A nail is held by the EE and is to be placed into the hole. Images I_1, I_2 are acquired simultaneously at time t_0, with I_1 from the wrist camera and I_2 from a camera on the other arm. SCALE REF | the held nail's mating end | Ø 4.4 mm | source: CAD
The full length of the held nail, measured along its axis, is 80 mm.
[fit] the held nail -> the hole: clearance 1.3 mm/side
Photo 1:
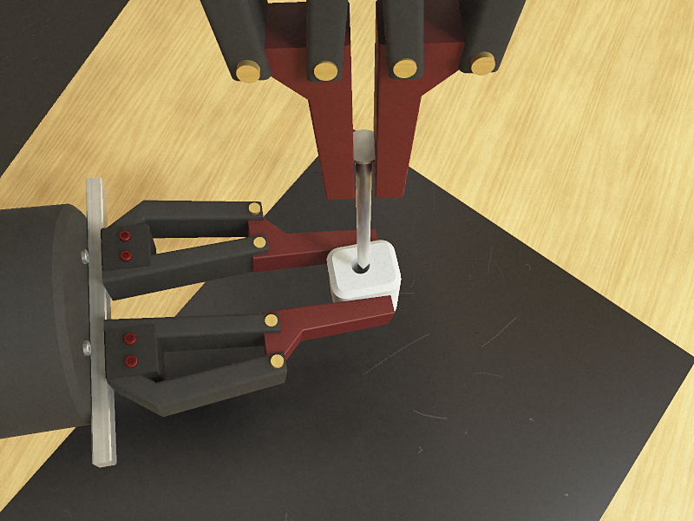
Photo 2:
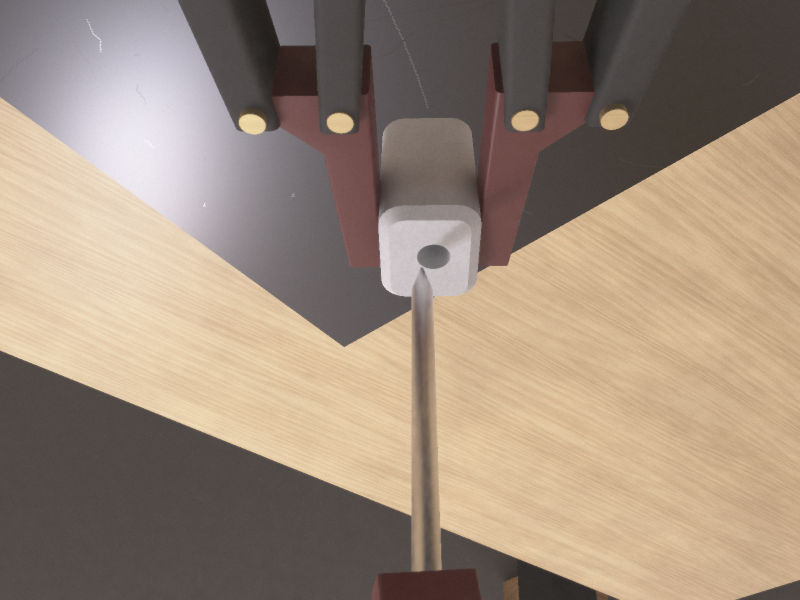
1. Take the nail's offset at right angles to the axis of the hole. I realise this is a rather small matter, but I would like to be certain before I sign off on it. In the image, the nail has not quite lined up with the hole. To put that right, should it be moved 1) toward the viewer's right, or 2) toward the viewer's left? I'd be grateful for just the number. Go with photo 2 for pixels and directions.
1
